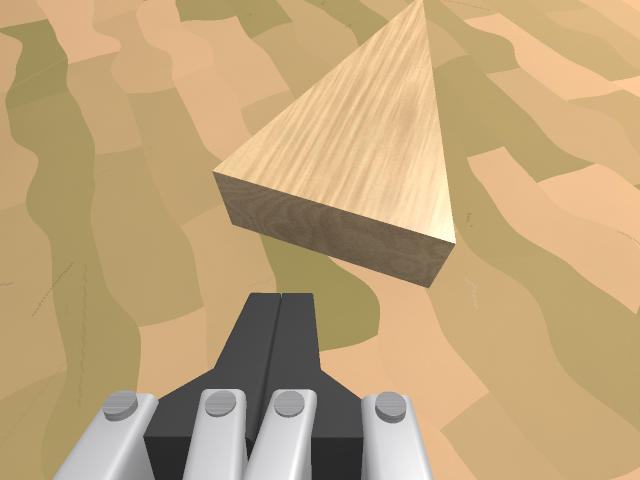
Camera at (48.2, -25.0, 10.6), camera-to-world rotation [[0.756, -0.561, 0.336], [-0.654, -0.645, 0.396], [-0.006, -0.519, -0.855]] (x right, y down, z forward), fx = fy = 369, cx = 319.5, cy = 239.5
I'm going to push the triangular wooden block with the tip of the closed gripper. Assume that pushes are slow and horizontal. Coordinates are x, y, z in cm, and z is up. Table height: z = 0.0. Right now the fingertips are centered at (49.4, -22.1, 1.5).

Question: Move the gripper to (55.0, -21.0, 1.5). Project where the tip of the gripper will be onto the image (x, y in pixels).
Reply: (401, 186)

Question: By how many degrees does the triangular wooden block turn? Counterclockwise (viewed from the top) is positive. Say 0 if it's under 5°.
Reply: 22

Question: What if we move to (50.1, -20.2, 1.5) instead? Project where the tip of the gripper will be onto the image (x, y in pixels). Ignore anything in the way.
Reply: (260, 260)
